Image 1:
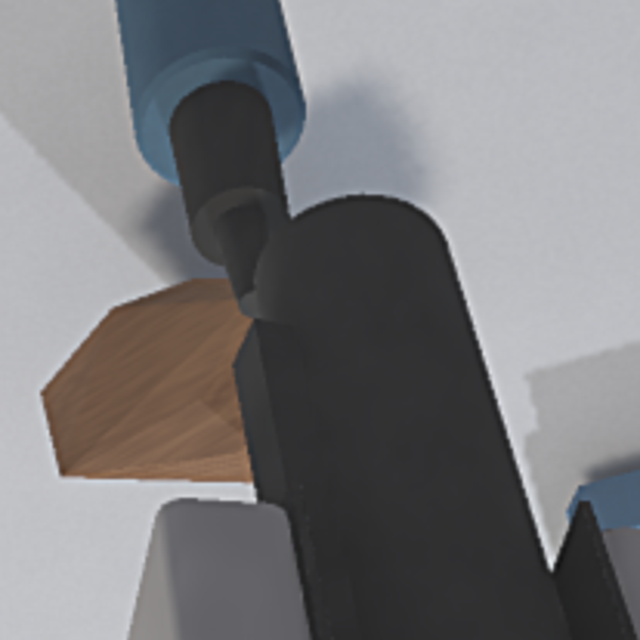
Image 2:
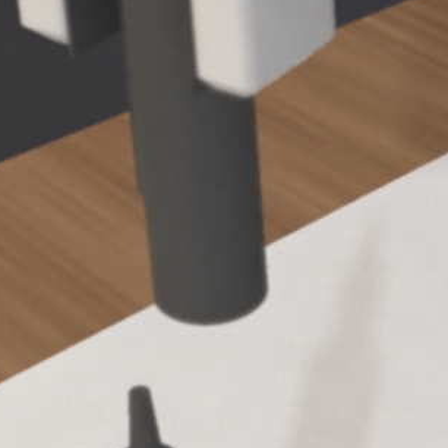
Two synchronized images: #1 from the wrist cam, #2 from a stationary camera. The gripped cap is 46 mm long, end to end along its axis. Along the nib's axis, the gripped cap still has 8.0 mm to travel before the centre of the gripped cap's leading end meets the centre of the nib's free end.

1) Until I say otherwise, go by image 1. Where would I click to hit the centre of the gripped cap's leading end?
(350, 270)
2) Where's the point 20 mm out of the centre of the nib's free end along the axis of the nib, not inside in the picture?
(295, 500)
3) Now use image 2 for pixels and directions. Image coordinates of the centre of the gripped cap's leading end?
(211, 294)
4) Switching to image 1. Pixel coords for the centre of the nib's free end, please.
(256, 304)
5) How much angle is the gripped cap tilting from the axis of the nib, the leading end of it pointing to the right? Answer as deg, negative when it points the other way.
0
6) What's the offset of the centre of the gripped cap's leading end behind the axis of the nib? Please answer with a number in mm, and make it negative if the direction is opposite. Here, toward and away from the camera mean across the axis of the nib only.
-7
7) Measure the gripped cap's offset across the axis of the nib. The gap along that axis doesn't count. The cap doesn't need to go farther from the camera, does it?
Yes, it does.
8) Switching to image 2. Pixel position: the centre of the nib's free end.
(139, 391)
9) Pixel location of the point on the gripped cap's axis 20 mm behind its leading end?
(195, 122)
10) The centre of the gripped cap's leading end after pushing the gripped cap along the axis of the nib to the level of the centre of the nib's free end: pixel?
(216, 359)
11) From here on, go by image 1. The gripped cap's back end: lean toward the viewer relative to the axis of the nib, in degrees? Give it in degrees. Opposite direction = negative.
0
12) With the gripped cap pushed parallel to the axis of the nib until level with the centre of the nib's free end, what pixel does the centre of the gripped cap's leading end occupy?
(332, 198)
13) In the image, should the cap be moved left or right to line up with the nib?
Left
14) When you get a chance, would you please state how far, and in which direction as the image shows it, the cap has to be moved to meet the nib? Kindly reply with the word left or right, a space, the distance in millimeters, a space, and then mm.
left 6 mm
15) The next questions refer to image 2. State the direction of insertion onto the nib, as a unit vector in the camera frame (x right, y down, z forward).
[0.08, 0.87, 0.48]
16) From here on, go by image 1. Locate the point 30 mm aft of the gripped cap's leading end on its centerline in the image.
(436, 606)
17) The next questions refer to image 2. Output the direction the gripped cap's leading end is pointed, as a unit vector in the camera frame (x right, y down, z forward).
[0.08, 0.87, 0.48]
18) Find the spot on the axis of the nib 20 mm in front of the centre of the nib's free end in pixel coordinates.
(120, 224)
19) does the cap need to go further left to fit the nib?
yes
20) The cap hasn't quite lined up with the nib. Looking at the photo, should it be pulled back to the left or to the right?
It should be pulled back to the left.
